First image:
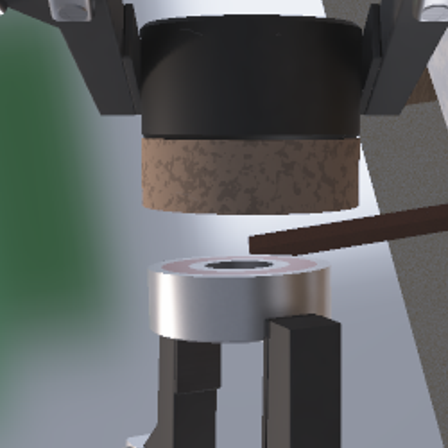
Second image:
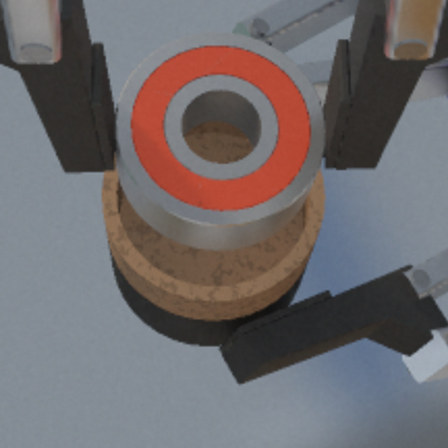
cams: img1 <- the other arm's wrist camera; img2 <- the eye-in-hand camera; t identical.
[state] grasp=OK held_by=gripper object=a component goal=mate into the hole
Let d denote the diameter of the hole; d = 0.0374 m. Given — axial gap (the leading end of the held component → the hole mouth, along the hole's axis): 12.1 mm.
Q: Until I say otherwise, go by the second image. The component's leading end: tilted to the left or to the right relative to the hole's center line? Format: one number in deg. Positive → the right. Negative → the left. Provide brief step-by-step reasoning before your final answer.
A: Leading end at (216, 155)
10 mm back along its center line: (220, 131)
If it were straight, that would be at (218, 131)
The difference has a component of 2.4 px to the right
At about 5.76 px/mm, that's 2.4 / 5.76 = 0.4 mm
Its rear end leans asin(0.4 / 10) = 2° that way, so its leading end points to the left
Answer: -2

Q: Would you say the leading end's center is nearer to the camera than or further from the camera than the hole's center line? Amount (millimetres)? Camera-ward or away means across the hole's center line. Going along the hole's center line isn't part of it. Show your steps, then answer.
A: The second image: leading end at (216, 155), hole at (213, 194)
The first image: leading end at (239, 264), hole at (250, 204)
Let g be the gap along the axis, d the offset away from the second image's camera, and s the offset to the right in the second image
s ≈ -0.2 mm
In the second image it looks 7.0 mm out along the axis: 0.38 g + 0.92 d = 7.0
In the first image it looks 12.1 mm out along the axis: 1.0 g + 0.05 d + 0.07 s = 12.1
Solving: g = 12.0 mm, d = 2.7 mm
Answer: Further, 2.7 mm
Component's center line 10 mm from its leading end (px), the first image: (240, 314)
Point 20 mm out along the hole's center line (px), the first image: (250, 302)
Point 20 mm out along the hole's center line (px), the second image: (217, 150)
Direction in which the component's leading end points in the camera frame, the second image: [-0.07, 0.26, 0.96]
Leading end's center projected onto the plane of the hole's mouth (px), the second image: (213, 181)
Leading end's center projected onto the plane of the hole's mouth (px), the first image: (239, 204)
